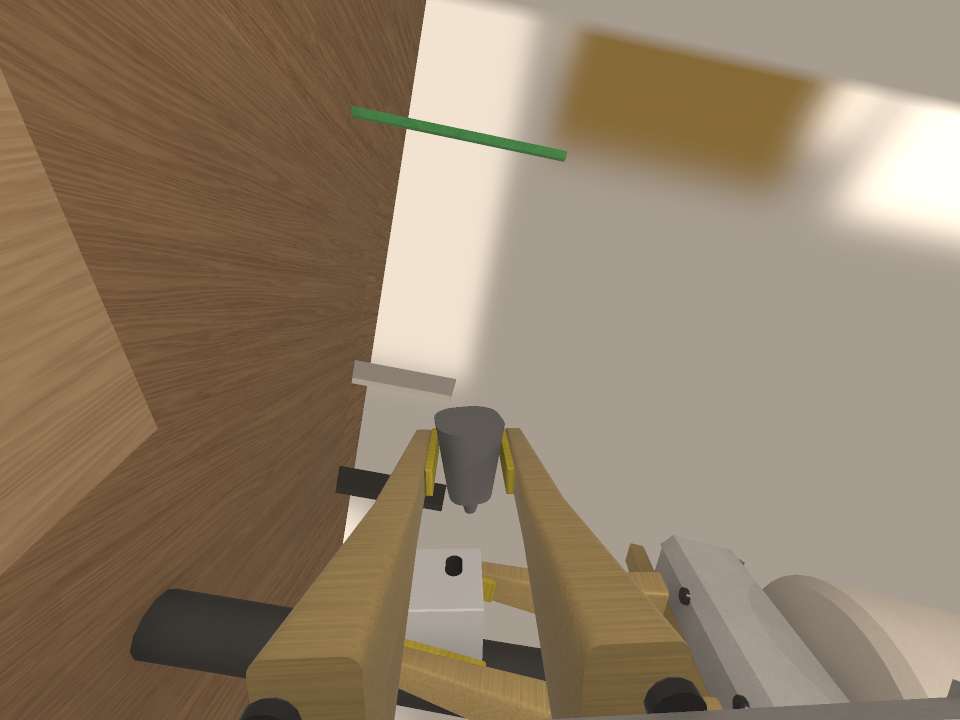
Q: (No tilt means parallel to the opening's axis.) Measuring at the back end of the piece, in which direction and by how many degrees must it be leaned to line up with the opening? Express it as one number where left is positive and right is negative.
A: -2°
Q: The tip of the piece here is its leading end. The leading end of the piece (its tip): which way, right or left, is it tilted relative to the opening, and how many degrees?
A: Right, 2°
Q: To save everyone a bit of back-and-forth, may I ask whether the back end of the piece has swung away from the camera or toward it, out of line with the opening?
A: Toward
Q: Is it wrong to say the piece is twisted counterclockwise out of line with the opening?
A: No
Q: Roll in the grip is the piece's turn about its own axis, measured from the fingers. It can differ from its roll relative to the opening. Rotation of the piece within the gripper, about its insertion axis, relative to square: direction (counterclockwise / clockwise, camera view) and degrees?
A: counterclockwise, 11°
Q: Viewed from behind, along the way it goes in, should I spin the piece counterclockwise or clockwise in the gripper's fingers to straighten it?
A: clockwise
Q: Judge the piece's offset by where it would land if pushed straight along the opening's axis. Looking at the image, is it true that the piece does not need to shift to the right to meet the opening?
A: Yes
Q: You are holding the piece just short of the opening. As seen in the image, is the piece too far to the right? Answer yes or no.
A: Yes
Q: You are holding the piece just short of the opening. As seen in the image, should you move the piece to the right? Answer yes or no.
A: No
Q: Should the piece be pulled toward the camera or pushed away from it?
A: pulled
